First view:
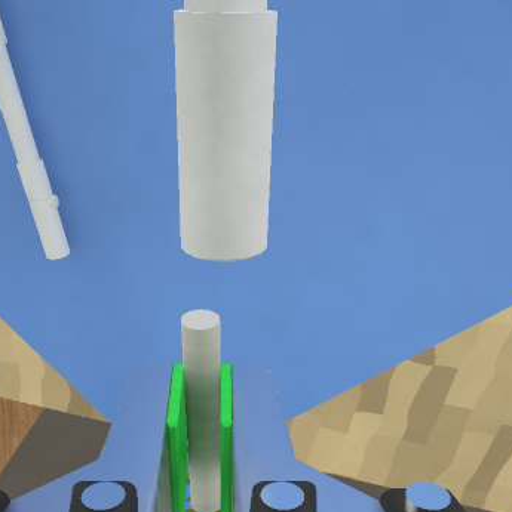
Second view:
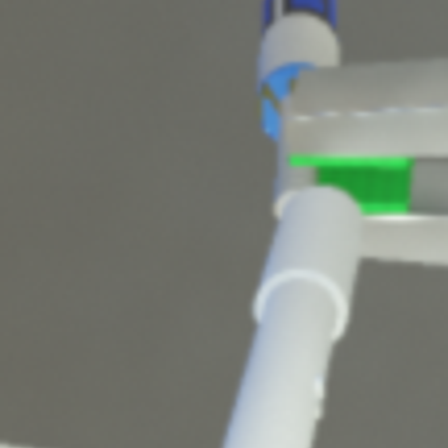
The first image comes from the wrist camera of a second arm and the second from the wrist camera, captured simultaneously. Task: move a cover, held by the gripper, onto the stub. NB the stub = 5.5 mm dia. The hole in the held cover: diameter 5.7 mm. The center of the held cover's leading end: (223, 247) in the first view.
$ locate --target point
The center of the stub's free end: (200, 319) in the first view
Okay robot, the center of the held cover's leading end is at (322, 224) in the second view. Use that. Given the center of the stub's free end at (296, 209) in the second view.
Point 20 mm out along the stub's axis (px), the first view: (195, 172)
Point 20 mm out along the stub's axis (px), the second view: (294, 276)
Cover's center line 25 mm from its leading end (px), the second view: (300, 313)
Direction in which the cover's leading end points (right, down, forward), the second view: [0.16, -0.45, 0.88]
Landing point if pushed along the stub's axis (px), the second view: (321, 185)
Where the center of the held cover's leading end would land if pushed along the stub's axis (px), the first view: (224, 332)
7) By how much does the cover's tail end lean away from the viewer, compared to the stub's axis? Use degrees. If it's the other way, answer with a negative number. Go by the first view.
+6
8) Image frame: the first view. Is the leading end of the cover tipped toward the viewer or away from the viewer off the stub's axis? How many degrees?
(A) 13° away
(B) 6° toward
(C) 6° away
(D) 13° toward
B
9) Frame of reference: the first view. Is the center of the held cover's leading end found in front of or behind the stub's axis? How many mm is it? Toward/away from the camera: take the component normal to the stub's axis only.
3.6 mm in front
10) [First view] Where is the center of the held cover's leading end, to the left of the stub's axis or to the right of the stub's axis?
Right
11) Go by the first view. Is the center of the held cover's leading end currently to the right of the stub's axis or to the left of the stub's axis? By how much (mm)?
3.3 mm right
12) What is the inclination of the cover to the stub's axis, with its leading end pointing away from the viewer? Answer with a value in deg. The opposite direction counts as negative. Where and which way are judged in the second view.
+1
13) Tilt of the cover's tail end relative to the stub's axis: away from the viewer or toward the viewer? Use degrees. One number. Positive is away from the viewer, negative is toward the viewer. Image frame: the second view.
-1
